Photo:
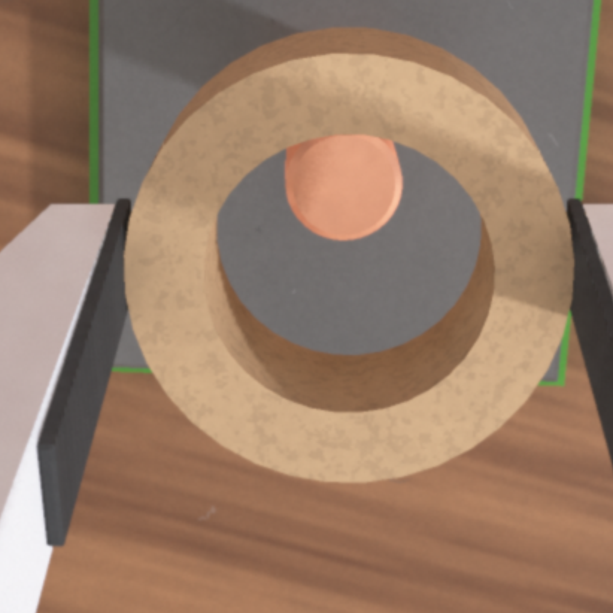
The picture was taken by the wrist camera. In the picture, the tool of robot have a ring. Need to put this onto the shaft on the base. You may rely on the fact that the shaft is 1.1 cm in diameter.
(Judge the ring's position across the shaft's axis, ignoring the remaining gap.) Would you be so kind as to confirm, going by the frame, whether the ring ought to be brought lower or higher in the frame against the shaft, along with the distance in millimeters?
Higher, 0.9 mm
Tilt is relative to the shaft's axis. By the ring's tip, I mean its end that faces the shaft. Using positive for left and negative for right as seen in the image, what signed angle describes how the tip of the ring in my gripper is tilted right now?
-2°
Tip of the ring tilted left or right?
Right
